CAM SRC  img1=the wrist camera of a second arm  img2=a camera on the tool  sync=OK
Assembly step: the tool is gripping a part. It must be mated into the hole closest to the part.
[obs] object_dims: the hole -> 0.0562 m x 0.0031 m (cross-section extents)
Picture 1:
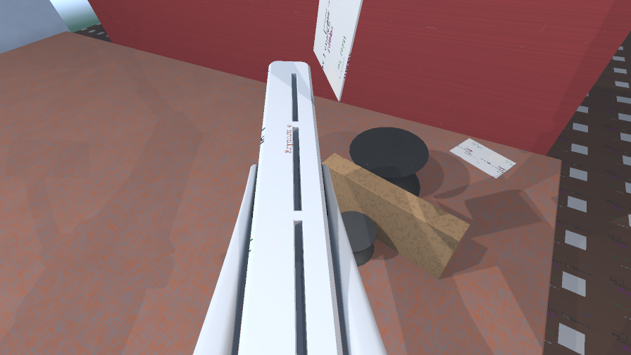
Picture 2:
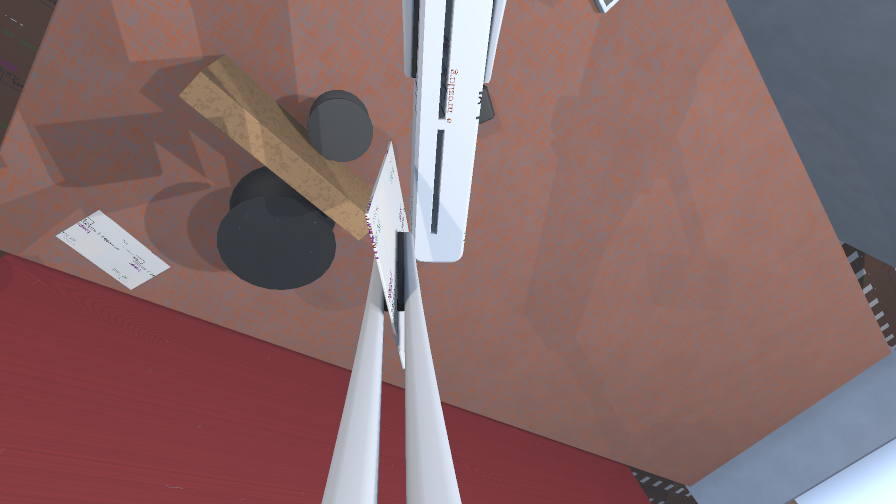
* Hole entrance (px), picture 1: [294, 94]
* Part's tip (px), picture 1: [325, 73]
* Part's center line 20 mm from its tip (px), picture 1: [331, 39]
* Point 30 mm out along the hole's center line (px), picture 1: [295, 43]
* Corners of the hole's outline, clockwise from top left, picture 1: [292, 72], [296, 73], [298, 121], [292, 121]
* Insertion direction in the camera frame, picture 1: [-0.06, 0.68, 0.73]
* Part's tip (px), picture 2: [401, 198]
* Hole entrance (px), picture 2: [436, 185]
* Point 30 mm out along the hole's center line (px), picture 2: [442, 212]
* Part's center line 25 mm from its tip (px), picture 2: [398, 218]
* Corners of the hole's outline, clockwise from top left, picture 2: [437, 130], [444, 130], [436, 234], [430, 234]
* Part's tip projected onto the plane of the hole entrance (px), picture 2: [401, 187]
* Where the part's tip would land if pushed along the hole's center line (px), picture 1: [323, 93]

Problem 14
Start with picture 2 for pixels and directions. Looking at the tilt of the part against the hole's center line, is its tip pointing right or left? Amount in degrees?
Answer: 3 degrees right

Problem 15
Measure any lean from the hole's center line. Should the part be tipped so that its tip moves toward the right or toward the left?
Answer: Its tip should move toward the left.

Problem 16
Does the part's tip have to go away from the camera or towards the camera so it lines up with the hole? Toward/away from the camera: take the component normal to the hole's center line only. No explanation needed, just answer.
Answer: Away

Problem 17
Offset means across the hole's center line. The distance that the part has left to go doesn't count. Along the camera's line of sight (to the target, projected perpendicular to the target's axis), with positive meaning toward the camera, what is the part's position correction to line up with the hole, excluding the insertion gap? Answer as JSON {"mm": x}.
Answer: {"mm": -1.2}

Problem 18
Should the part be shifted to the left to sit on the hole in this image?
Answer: No

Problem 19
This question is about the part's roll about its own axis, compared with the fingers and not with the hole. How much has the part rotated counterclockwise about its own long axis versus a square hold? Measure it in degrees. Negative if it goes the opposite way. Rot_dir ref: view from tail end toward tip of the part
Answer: 11

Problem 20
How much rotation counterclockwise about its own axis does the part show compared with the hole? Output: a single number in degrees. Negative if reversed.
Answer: 12

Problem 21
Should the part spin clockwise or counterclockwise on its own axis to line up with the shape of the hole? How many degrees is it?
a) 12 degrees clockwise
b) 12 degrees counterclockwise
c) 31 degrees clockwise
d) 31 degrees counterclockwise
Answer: a

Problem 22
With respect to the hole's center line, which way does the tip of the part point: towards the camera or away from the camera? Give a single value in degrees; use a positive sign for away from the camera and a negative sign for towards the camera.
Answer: 5

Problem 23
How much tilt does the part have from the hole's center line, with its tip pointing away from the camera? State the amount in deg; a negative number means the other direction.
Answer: 5

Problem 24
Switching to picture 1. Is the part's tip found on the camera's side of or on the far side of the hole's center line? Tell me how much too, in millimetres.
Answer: 2.8 mm to the far side

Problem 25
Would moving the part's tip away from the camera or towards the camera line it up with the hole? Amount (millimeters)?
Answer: 2.8 mm towards

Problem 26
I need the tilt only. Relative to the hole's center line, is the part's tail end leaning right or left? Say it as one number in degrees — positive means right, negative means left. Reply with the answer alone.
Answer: 4

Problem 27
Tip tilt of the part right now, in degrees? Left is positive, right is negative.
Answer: +4°

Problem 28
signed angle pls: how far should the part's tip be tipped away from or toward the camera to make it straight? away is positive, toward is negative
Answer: -4°

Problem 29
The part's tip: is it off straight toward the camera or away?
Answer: Away, by 4°.
